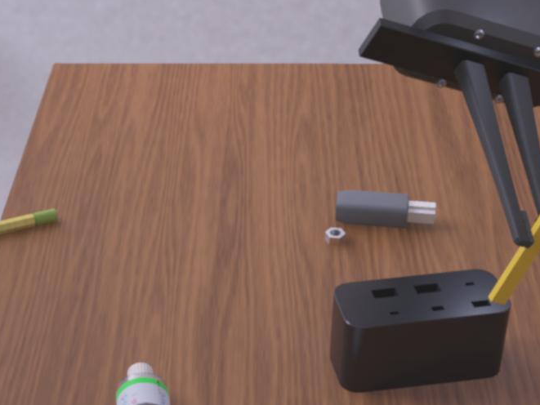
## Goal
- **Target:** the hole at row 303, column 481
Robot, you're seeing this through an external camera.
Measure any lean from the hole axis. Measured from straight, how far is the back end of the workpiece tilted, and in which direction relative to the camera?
7°, away from the camera
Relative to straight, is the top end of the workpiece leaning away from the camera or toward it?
It leans 7 degrees away from the camera.
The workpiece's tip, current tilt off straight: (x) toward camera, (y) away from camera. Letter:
x
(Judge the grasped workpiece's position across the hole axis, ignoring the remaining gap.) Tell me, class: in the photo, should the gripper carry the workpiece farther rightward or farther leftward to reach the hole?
It should carry it farther leftward.
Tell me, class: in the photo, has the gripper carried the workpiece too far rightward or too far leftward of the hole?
It has carried it too far rightward.
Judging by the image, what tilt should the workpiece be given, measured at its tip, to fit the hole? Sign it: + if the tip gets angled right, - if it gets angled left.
20°
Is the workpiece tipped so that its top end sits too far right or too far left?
right
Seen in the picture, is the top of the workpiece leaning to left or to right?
right
